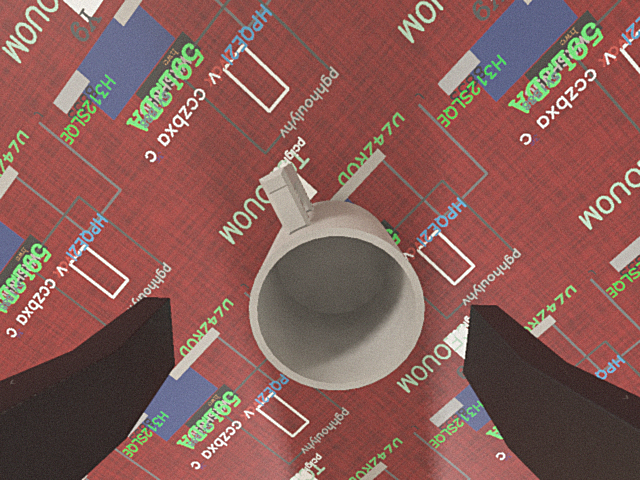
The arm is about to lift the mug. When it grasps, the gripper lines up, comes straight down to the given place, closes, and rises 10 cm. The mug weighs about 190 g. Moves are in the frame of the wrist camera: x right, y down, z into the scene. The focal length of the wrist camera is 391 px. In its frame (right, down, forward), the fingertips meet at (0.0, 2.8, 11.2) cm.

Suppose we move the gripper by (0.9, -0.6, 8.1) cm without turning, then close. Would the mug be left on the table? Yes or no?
No

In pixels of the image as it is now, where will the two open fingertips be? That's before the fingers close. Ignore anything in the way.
(252, 281) and (423, 285)

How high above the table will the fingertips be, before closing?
5.6 cm

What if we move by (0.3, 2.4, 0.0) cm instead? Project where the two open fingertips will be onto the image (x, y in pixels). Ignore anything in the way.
(183, 416) and (477, 423)

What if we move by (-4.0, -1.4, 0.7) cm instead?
(49, 281) and (325, 287)
